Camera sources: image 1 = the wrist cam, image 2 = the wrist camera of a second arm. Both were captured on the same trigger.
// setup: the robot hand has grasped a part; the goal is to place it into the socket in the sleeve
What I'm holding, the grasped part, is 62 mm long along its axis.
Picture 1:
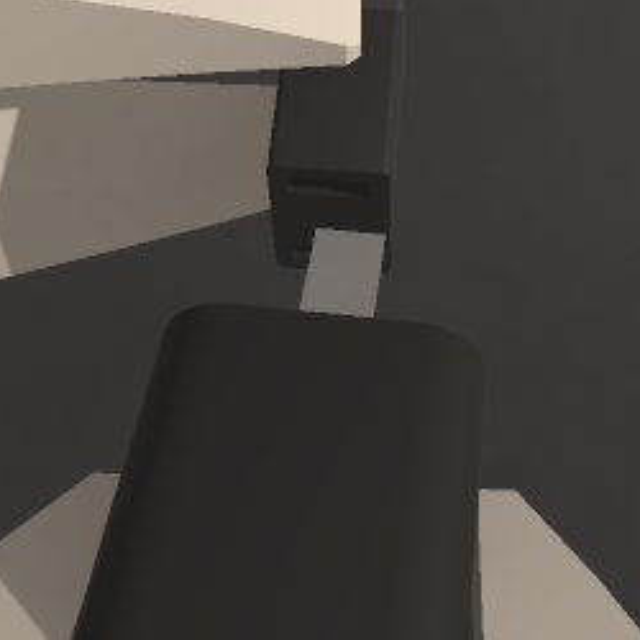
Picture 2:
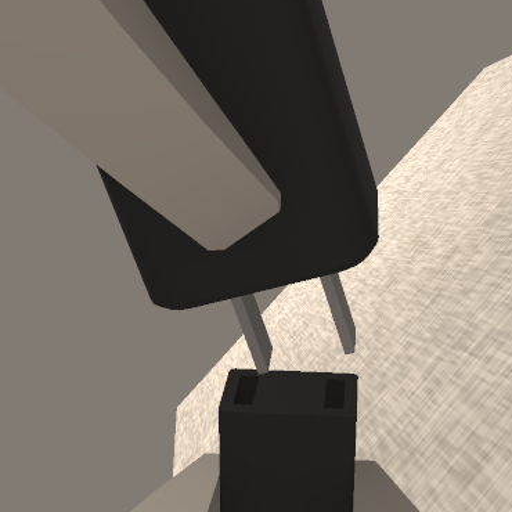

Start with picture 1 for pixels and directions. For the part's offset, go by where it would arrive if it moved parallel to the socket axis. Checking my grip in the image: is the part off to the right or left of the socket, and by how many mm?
Right, 2 mm

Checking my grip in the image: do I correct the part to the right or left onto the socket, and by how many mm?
Left, 2 mm

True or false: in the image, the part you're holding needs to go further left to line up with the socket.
True

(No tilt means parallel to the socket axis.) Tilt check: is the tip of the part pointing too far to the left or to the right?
right

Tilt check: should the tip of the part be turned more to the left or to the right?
left

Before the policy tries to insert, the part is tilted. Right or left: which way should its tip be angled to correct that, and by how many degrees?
Left, 4 degrees

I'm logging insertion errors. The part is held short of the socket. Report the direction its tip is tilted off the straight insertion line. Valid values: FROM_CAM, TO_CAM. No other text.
FROM_CAM

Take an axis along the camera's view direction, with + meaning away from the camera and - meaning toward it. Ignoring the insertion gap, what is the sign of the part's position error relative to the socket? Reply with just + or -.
+
